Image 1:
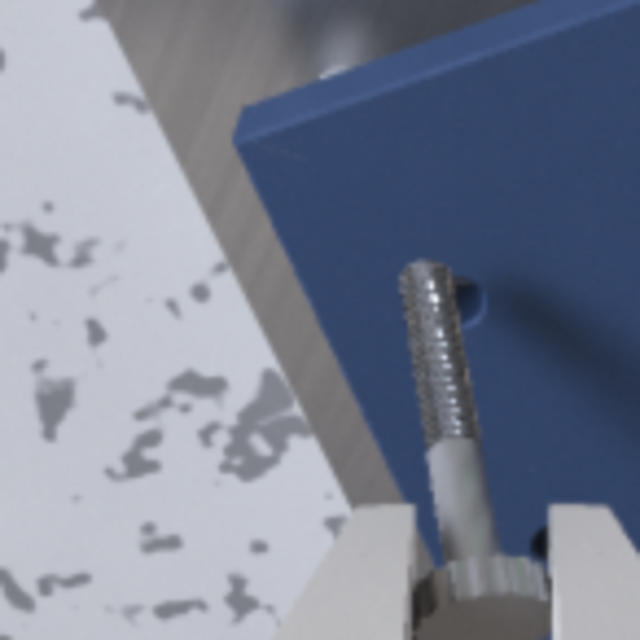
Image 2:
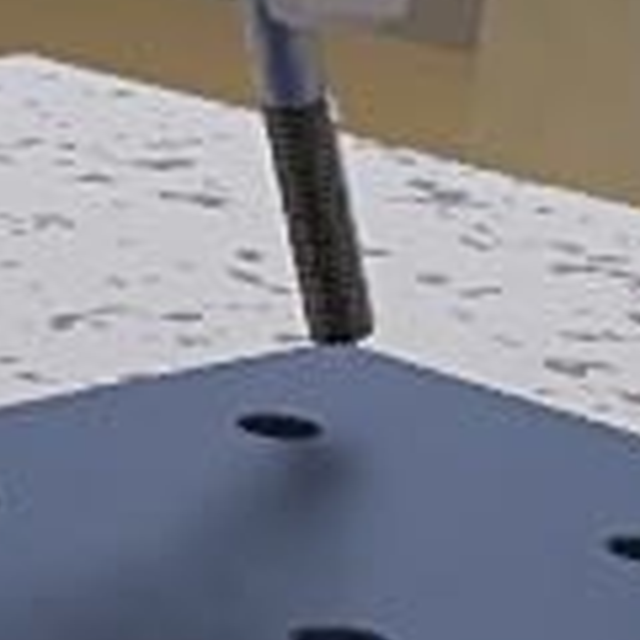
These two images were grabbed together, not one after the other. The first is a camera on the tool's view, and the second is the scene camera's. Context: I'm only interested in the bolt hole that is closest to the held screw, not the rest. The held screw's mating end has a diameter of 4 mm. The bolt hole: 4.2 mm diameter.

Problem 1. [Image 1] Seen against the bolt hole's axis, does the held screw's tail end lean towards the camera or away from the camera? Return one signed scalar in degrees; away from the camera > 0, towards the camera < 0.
23

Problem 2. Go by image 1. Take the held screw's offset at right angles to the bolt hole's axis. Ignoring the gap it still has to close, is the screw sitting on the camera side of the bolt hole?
Yes

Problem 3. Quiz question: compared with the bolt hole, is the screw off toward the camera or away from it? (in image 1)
Toward it

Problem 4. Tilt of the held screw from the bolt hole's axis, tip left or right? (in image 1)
Left
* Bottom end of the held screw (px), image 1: (424, 276)
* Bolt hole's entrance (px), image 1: (456, 302)
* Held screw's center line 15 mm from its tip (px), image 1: (453, 442)
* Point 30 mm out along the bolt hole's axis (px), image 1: (449, 526)
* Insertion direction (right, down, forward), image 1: [0.00, -0.55, 0.84]
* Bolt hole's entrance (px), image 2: (279, 426)
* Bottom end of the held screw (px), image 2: (342, 328)
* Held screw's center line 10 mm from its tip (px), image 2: (313, 180)
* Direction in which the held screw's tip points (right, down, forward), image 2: [0.10, 0.83, 0.55]
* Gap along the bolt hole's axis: 4.8 mm
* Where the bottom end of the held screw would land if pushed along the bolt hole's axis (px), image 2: (332, 410)
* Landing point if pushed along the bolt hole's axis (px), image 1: (426, 248)
